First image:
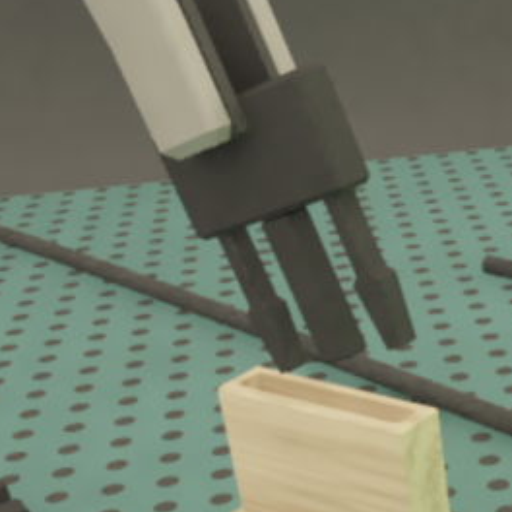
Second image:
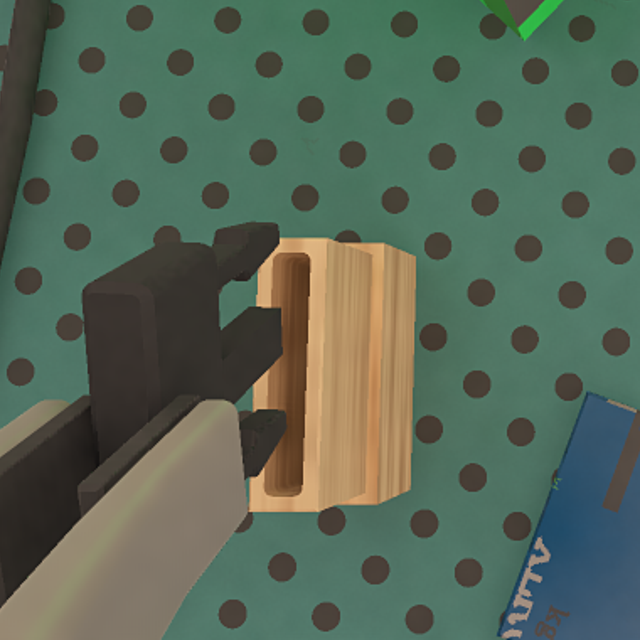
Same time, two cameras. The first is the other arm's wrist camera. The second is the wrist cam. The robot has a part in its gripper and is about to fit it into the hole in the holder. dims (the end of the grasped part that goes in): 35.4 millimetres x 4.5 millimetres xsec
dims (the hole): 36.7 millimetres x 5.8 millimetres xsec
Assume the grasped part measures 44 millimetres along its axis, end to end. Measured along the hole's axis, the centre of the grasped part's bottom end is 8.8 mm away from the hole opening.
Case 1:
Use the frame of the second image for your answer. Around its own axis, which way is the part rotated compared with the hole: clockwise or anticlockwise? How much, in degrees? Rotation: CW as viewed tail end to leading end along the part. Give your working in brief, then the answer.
Across its leading end, its midline runs from [262, 222] to [271, 431]
Matched to the hole, that would run from [257, 222] to [276, 431]
So it's rolled about 3° clockwise
Final answer: clockwise, 3 deg
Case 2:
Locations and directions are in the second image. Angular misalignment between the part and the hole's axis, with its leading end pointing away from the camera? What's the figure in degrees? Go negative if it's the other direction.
1
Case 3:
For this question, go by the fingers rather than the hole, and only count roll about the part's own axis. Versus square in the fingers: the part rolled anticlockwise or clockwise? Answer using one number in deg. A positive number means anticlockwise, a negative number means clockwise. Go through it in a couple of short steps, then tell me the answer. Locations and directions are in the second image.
Across its leading end, its midline runs from [262, 222] to [271, 431]
Square in the fingers, that would run from [257, 222] to [276, 431]
So it's rolled about 3° clockwise
Final answer: -3
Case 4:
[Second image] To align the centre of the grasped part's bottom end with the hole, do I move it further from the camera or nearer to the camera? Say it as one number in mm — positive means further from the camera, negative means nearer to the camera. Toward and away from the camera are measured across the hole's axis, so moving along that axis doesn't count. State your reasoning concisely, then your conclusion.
The second image: leading end at [267, 329], hole at [287, 373]
The first image: leading end at [346, 356], hole at [324, 397]
Let g be the gap along the axis, d the offset away from the second image's camera, and s the offset downward in the second image
s ≈ -6.3 mm
In the second image it looks 2.9 mm out along the axis: 0.33 g + 0.94 d + 0.05 s = 2.9
In the first image it looks 6.2 mm out along the axis: 0.91 g + 0.28 d + 0.3 s = 6.2
Solving: g = 8.8 mm, d = 0.3 mm
Final answer: -0.3
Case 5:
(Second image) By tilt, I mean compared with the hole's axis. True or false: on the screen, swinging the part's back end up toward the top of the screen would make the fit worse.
False
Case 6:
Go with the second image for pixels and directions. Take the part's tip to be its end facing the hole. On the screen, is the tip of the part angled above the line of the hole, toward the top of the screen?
Yes
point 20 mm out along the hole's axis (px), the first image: [306, 288]
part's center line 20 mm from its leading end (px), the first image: [296, 244]
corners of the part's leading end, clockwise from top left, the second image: [246, 221], [278, 222], [287, 432], [256, 430]
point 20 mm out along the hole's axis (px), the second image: [236, 373]
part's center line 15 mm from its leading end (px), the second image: [228, 365]
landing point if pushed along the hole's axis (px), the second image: [288, 331]
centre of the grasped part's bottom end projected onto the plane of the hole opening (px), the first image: [353, 403]
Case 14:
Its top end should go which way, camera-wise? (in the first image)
Toward the camera.
